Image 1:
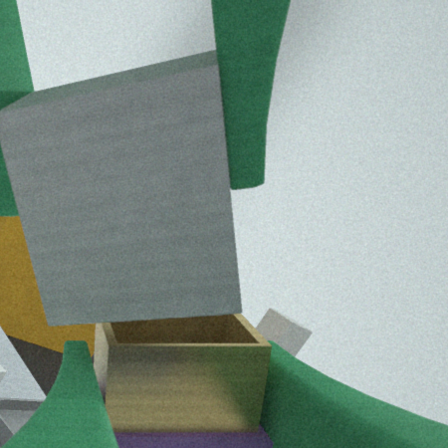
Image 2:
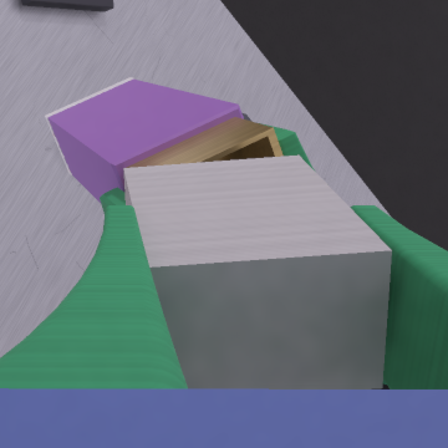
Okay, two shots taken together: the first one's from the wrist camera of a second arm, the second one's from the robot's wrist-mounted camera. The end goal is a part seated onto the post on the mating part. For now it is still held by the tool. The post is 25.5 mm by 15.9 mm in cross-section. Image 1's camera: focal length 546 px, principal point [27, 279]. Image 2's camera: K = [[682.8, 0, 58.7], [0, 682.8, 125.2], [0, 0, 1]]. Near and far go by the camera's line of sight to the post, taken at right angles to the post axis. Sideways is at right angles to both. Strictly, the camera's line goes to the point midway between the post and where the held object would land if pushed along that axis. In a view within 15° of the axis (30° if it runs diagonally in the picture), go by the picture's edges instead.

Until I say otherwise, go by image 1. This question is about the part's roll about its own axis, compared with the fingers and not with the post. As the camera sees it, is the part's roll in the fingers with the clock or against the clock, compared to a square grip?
against the clock
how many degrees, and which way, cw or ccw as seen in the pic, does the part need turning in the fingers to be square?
5° cw
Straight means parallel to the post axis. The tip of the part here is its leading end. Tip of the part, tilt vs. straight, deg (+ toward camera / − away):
-8°
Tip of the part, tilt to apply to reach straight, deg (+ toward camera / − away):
8°
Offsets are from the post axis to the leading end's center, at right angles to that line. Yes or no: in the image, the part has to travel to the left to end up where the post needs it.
No
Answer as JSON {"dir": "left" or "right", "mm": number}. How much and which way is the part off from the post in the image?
{"dir": "left", "mm": 5.6}
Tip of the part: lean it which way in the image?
Left
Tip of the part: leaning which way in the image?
Right
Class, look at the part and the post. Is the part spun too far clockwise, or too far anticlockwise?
clockwise
